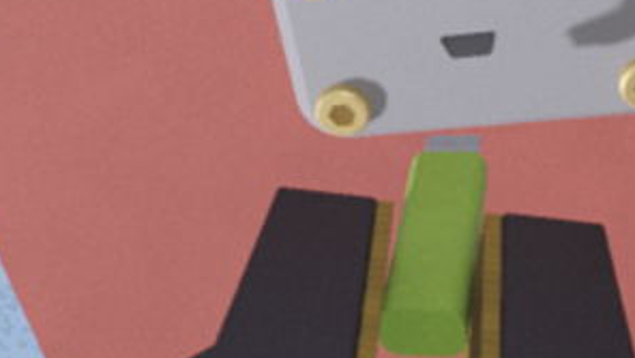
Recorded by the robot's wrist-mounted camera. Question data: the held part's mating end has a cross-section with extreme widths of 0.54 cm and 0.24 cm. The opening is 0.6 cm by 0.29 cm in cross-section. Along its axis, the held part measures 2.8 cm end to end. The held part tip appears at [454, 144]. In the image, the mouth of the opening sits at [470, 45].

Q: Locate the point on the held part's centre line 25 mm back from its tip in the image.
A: [426, 307]
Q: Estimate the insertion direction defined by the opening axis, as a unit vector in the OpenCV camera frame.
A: [0.13, -0.63, 0.76]
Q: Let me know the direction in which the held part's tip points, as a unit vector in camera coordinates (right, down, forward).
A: [0.19, -0.58, 0.79]
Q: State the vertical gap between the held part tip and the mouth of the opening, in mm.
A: 10.8 mm
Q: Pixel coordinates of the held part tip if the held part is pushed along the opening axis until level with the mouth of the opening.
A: [458, 84]
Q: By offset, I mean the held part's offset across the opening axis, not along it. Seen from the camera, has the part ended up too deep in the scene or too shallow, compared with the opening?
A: Too deep
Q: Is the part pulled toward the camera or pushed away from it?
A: pushed
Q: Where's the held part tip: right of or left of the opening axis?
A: Left
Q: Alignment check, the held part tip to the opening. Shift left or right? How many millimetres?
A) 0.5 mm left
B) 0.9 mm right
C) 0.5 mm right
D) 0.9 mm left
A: B
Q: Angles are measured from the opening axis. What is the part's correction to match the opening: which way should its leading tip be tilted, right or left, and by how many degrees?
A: Left, 3.5 degrees
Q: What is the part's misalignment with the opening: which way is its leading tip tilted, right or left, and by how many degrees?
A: Right, 3.5 degrees
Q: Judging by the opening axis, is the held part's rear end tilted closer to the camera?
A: Yes
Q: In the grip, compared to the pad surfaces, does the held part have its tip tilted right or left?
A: Right
